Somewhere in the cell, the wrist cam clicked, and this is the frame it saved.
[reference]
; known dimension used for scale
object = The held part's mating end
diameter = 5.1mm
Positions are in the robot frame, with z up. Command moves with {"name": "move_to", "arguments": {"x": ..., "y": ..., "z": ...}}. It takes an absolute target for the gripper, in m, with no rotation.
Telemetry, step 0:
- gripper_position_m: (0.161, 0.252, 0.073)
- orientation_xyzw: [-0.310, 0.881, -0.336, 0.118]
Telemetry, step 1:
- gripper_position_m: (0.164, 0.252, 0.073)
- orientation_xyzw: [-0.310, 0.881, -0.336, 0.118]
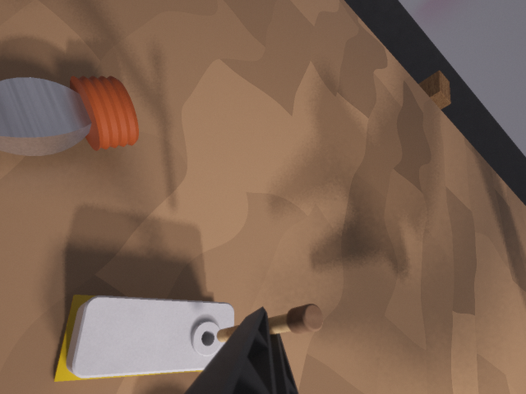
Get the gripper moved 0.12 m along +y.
{"name": "move_to", "arguments": {"x": 0.164, "y": 0.372, "z": 0.073}}
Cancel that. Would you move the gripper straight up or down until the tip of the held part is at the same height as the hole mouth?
{"name": "move_to", "arguments": {"x": 0.164, "y": 0.252, "z": 0.062}}
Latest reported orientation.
[-0.310, 0.881, -0.336, 0.118]
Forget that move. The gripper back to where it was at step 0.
{"name": "move_to", "arguments": {"x": 0.161, "y": 0.252, "z": 0.073}}
